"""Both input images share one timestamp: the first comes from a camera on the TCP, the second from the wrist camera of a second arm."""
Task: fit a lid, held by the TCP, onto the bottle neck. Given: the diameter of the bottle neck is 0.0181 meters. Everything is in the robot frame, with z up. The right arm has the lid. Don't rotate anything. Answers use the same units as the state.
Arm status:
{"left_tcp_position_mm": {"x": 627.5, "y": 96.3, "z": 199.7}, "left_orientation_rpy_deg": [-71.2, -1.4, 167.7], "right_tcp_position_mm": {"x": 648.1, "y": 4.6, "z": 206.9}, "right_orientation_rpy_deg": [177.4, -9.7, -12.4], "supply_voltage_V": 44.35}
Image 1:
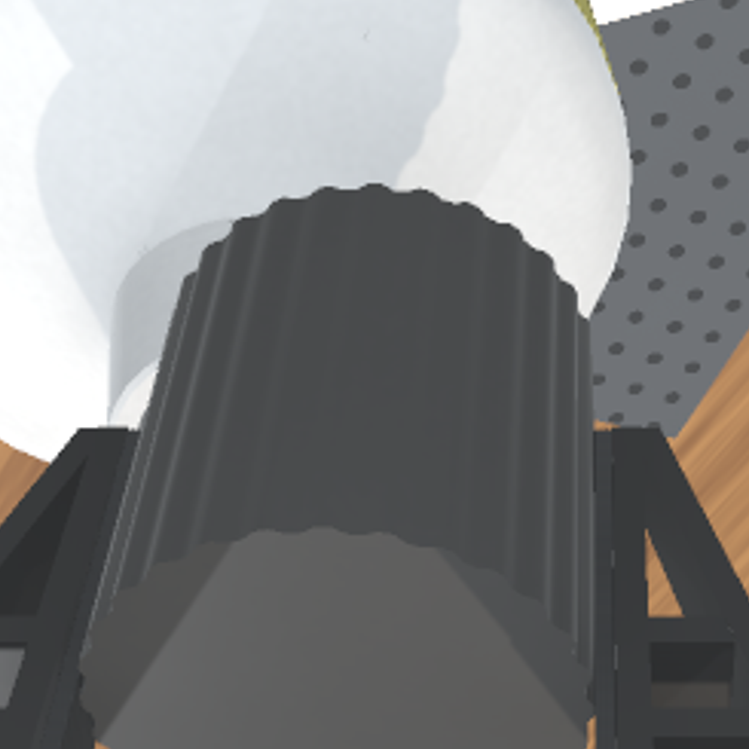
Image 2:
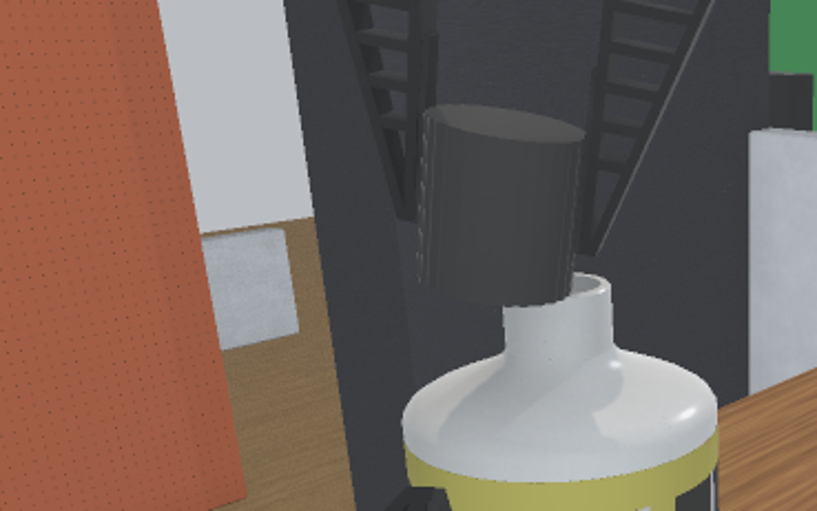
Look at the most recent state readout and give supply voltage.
44.35 V
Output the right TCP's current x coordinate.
648.1
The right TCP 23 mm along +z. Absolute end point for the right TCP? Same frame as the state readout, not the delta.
{"x": 648.1, "y": 4.6, "z": 229.9}
